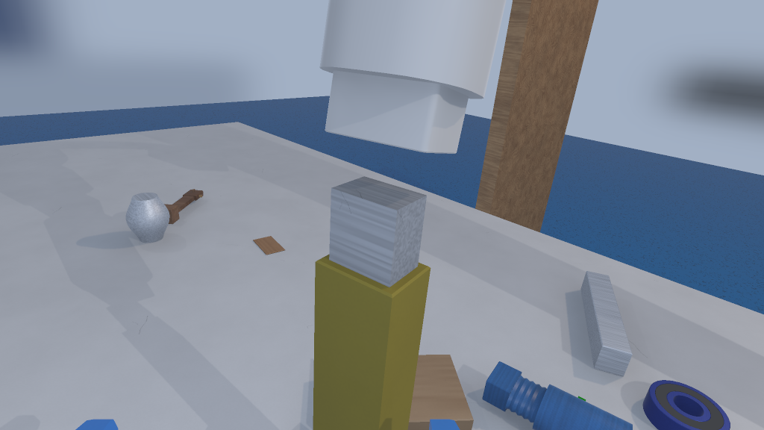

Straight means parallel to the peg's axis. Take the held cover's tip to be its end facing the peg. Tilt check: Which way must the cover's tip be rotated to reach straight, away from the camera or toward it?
The tip must be rotated 10.4° away from the camera.
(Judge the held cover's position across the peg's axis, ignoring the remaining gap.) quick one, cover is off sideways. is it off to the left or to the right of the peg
to the right
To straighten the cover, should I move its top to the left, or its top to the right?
Top to the left
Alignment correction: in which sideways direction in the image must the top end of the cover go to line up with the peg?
Left
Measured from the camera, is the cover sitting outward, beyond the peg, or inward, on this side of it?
Outward
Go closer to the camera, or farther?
Closer.
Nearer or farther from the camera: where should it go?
nearer
